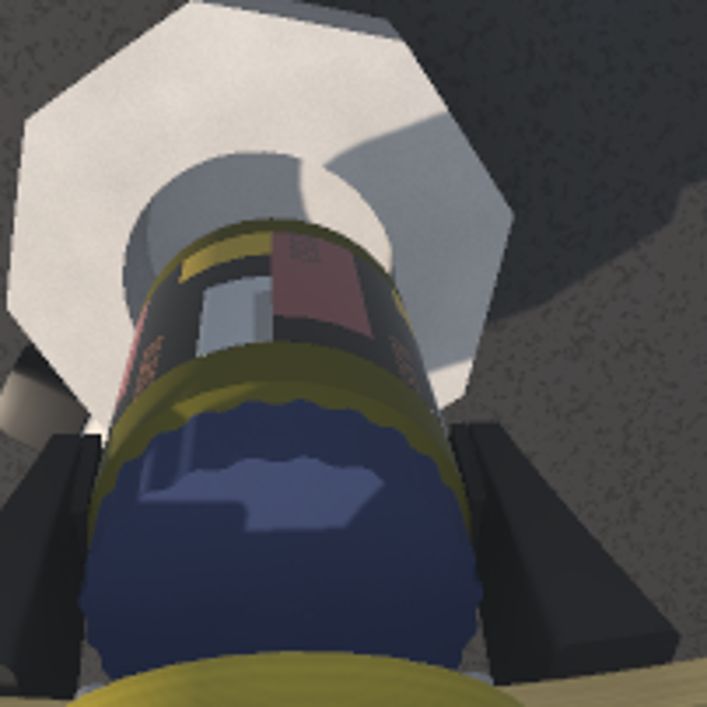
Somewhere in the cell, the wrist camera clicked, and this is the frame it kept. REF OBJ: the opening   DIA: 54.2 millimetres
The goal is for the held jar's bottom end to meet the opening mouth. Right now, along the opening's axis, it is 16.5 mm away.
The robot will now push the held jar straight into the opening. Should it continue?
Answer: Not yet. Swing the held jar's back end 4° left, pivoting on its leading end. Shift the held jar 4.4 mm left and 4.0 mm to the near side. Then push it straight in.
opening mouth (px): [258, 285]
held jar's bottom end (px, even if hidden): [273, 342]
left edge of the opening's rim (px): [123, 265]
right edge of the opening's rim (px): [393, 304]
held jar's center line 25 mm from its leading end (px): [275, 412]
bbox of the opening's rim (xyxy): [123, 151, 395, 407]
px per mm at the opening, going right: 5.1
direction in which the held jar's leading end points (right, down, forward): [-0.03, -0.32, 0.95]
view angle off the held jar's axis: 26°
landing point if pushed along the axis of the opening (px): [277, 307]
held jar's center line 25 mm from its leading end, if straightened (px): [266, 406]
